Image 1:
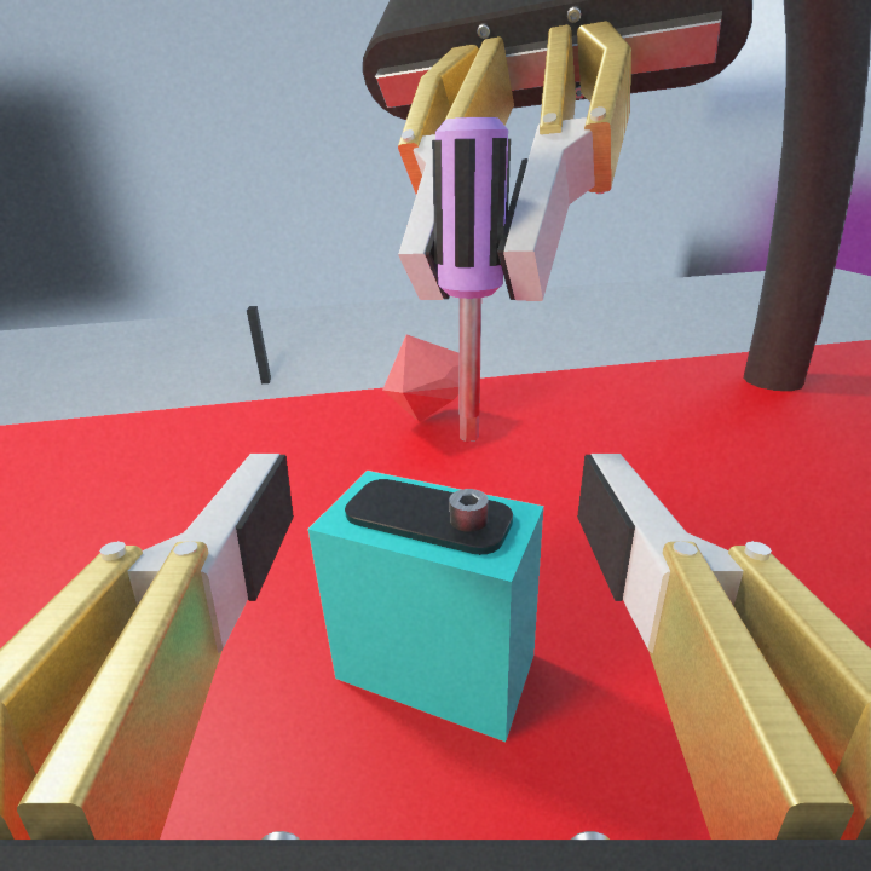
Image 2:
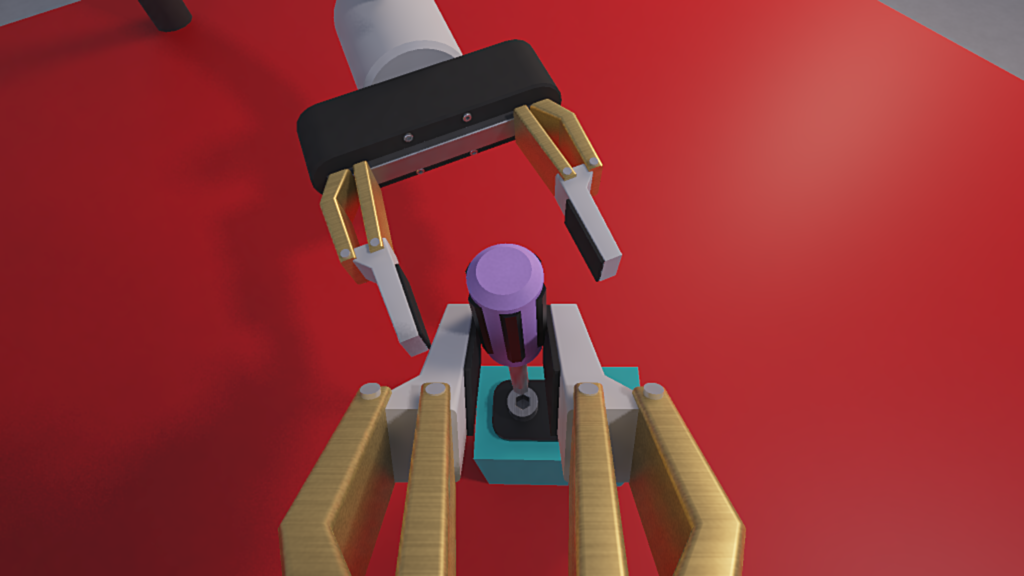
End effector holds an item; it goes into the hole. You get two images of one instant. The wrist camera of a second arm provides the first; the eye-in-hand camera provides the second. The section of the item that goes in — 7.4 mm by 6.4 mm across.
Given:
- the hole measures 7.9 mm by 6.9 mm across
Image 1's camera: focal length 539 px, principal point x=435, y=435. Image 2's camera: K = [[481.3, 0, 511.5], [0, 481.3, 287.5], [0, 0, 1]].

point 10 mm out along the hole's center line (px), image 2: x=521, y=395
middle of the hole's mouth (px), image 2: x=522, y=401
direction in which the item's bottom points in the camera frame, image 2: [0.06, 0.48, 0.87]
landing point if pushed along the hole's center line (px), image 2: x=522, y=404
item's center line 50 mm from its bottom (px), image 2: x=514, y=345
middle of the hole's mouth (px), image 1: x=468, y=499
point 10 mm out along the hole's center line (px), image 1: x=468, y=477
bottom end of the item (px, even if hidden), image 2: x=520, y=387

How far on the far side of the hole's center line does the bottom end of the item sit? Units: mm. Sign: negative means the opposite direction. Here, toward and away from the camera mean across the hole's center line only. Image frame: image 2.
-1

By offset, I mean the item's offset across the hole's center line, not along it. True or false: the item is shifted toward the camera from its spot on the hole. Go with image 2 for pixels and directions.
True
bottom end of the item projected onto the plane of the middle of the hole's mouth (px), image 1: x=469, y=497

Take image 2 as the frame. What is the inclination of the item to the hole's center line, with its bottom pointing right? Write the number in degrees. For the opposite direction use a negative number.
1
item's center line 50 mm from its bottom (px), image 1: x=470, y=302
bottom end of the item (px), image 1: x=469, y=438

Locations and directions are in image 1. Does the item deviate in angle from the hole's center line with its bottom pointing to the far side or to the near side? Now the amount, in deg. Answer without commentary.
0°
